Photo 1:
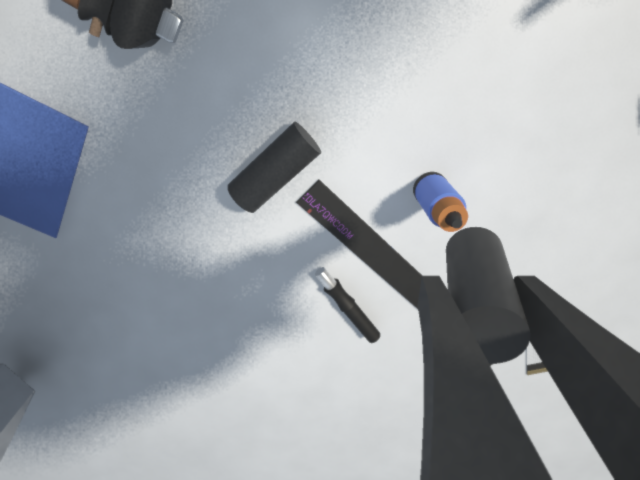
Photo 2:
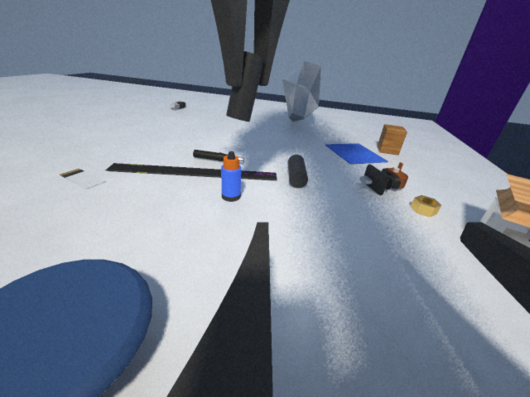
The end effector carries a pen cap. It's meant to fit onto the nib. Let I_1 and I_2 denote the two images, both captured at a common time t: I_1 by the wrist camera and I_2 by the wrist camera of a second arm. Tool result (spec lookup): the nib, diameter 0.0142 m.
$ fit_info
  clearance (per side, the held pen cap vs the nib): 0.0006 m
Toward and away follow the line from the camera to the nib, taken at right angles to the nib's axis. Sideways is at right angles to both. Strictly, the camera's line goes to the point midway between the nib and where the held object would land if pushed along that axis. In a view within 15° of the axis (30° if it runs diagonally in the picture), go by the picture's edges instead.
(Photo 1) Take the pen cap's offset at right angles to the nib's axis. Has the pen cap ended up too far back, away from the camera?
No

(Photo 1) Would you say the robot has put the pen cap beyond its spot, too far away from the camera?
No

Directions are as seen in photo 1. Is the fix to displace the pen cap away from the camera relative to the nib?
Yes

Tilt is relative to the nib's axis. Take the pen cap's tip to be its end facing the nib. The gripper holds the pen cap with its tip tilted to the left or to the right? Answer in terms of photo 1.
The tip is tilted to the right.

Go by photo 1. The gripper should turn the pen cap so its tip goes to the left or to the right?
So the tip goes to the left.

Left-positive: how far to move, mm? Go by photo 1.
-1.0 mm

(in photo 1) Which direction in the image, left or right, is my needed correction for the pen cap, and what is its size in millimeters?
Right, 1.0 mm

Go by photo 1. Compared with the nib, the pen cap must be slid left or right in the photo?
Right
